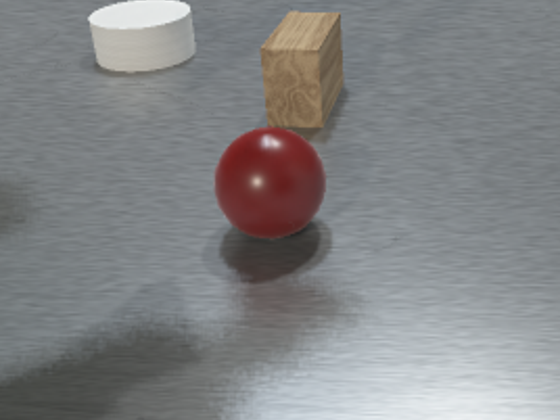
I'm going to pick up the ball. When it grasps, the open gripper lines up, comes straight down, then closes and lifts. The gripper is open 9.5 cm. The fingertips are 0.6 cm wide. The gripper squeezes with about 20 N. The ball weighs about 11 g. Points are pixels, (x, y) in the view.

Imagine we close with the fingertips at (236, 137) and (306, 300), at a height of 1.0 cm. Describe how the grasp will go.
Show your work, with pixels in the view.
Way in: clear.
The fingers overlap it by 2.3 cm from their tips.
Width at the pads: 3.1 cm
Once gripped, the pads press on it head-on.
Weight: about 11 g
Center of mass: (270, 182), 0.3 cm horizontally from the middle of where it's gripped
The pads can hold that.
Answer: It's held firmly, and lifts cleanly.
